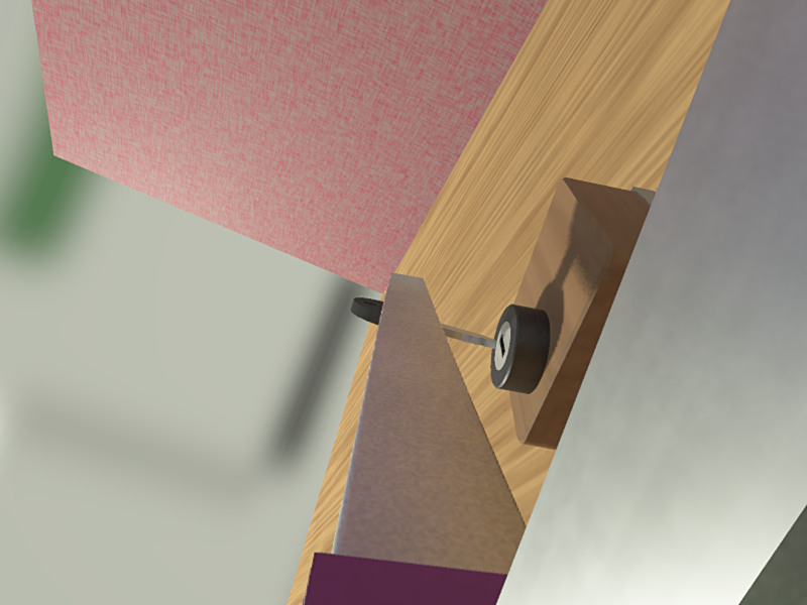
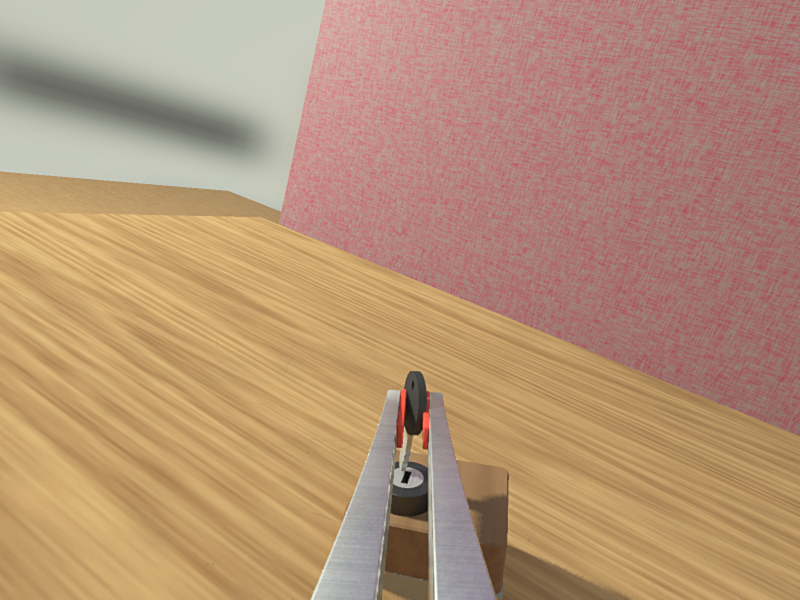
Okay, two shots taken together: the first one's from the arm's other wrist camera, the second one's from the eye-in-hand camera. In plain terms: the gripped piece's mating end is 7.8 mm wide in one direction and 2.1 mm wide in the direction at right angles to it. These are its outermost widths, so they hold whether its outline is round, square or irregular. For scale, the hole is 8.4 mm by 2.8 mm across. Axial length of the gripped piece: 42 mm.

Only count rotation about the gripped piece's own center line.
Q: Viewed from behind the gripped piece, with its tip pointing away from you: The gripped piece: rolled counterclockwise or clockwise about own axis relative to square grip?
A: Counterclockwise

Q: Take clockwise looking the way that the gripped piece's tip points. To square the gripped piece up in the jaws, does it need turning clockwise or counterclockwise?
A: Clockwise

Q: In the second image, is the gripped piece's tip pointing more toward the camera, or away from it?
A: Away
